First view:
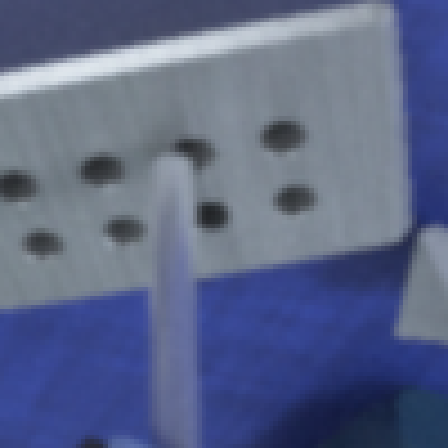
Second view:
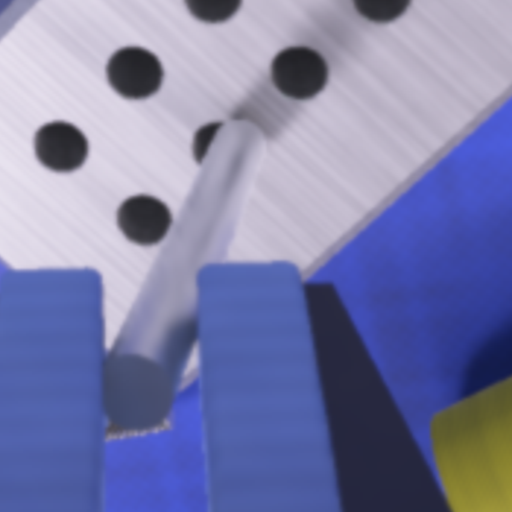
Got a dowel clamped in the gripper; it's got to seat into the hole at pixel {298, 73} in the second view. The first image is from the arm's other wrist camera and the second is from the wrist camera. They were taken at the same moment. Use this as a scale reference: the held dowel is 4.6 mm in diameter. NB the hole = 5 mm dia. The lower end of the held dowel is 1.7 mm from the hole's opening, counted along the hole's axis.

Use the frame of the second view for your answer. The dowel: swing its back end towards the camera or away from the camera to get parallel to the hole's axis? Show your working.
Tip at (240, 145)
30 mm back along its center line: (179, 286)
If it were straight, that would be at (209, 353)
The difference has a component of 58.4 px towards the camera
At about 13.18 px/mm, that's 58.4 / 13.18 = 4.4 mm
Its back end leans asin(4.4 / 30) = 8° that way, so its tip points away from the camera
Answer: away
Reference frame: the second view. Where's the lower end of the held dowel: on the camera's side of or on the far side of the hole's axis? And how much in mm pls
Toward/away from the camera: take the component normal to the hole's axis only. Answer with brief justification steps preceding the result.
The second view: tip at (240, 145), hole at (298, 73)
The first view: tip at (171, 167), hole at (102, 172)
Let g be the gap along the axis, d the offset away from the second view's camera, and s the offset to the right in the second view
s ≈ -4.3 mm
In the second view it looks 6.5 mm out along the axis: 0.41 g + 0.91 d + 0.04 s = 6.5
In the first view it looks -0.6 mm out along the axis: 0.69 g - 0.57 d - 0.44 s = -0.6
Solving: g = 1.8 mm, d = 6.5 mm
Answer: 6.5 mm to the far side
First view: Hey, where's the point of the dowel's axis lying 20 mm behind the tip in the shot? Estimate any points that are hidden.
(173, 332)
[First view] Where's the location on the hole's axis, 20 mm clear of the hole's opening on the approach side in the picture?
(101, 315)
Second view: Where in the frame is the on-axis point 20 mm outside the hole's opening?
(290, 188)
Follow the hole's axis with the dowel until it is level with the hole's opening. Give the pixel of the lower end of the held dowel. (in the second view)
(241, 136)
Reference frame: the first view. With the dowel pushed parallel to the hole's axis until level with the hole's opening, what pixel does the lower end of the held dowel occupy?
(171, 156)
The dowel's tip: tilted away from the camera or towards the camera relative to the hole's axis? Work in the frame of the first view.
towards
